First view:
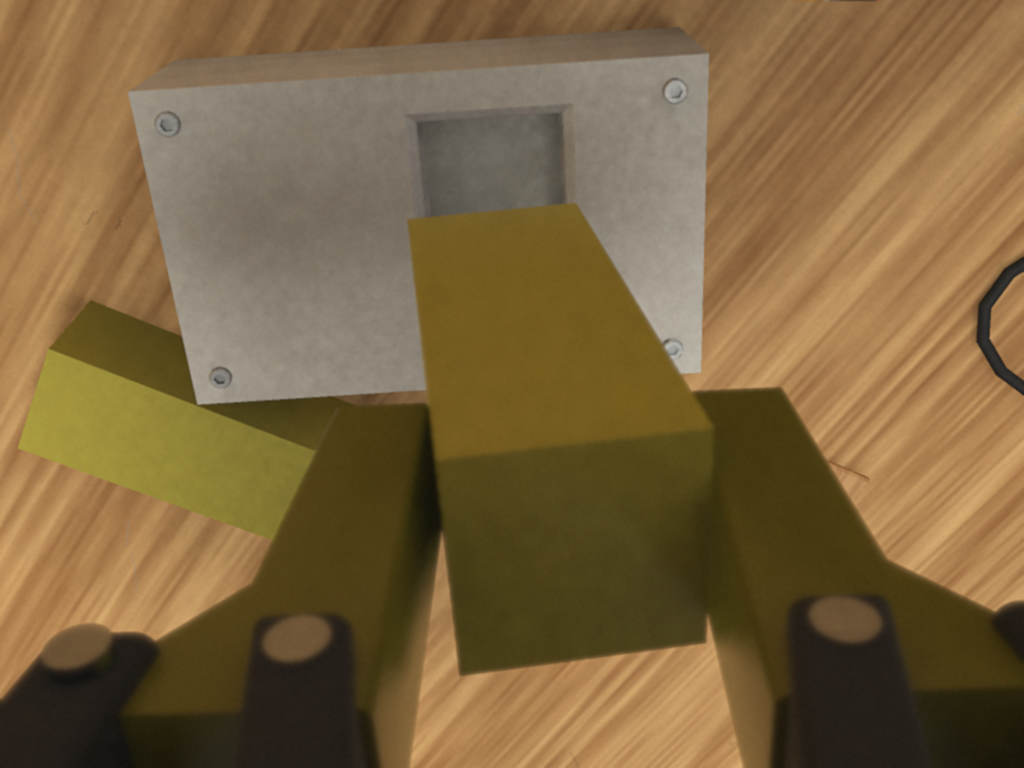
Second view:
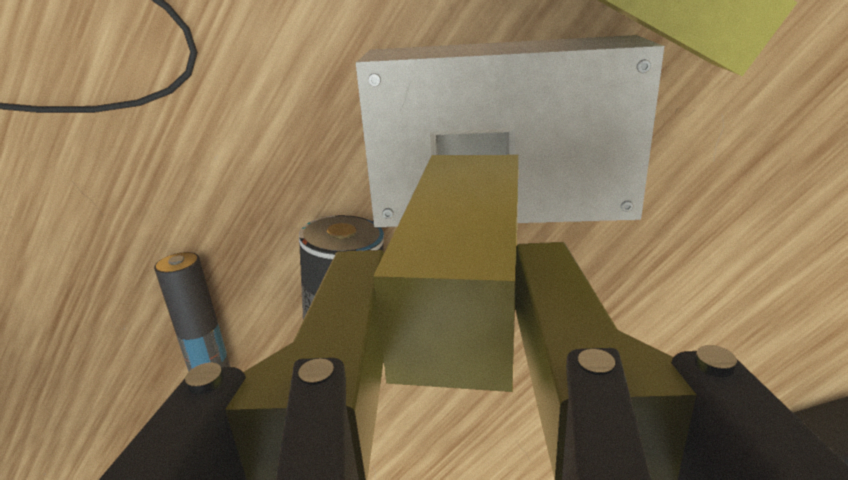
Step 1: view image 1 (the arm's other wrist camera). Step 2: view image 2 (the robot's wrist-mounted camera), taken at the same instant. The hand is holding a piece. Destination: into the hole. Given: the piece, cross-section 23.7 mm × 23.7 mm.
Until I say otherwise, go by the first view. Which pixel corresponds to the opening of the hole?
(494, 191)
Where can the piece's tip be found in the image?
(497, 289)
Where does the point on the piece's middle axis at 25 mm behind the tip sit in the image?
(520, 364)
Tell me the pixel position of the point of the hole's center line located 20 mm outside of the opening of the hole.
(495, 229)
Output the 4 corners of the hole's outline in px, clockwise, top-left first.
(415, 124), (563, 115), (568, 254), (429, 263)
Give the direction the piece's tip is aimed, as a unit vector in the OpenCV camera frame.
[-0.13, -0.45, 0.89]
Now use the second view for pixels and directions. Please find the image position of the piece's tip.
(475, 195)
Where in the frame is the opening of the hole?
(473, 170)
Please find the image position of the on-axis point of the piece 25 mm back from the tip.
(466, 234)
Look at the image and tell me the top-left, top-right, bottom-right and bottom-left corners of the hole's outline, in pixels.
(435, 136), (509, 133), (508, 201), (439, 204)
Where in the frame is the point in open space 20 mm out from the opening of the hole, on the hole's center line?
(474, 192)
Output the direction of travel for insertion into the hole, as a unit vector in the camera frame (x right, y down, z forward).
[0.06, -0.46, 0.89]
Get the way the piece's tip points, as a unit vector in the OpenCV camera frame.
[0.16, -0.46, 0.88]
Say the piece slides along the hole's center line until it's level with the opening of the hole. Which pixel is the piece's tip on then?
(473, 157)
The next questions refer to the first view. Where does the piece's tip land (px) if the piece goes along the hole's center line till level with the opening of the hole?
(495, 217)
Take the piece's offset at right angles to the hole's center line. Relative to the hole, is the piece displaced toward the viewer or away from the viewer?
Away from the viewer
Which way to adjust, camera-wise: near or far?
Near.
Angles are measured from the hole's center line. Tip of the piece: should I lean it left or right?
Right.
